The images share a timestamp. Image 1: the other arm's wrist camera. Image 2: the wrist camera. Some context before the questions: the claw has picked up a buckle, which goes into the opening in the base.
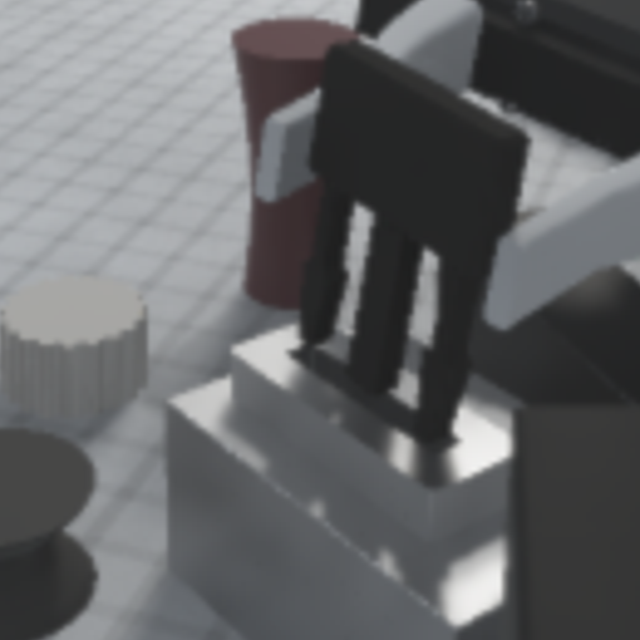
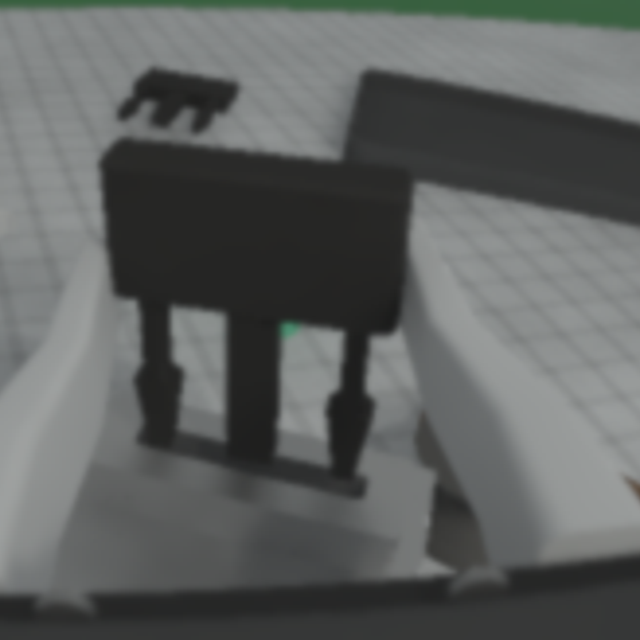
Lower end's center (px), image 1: [371, 384]
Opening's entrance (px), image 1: [369, 395]
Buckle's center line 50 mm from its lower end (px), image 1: [422, 101]
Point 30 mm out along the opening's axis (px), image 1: [373, 225]
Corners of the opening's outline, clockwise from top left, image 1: [282, 352], [312, 341], [465, 442], [435, 456]
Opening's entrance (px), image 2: [251, 460]
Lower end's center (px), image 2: [252, 452]
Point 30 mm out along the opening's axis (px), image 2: [276, 305]
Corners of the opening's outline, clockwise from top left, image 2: [144, 420], [370, 476], [364, 501], [132, 443]
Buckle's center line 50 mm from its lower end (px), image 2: [254, 179]
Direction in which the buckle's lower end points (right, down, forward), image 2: [0.03, 0.82, 0.57]
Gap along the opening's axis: 0.0020 m
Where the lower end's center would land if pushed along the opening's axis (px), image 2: [251, 461]
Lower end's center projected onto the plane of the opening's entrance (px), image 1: [370, 395]

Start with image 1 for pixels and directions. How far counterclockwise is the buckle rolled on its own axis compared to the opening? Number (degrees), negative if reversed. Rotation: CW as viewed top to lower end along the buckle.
0.0

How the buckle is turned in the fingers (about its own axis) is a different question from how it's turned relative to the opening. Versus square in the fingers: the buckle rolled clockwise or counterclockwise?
Clockwise

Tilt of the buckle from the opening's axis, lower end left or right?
Left

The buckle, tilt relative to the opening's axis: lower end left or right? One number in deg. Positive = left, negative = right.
8.1

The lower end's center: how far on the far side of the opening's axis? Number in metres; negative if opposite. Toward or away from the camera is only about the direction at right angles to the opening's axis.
0.0001
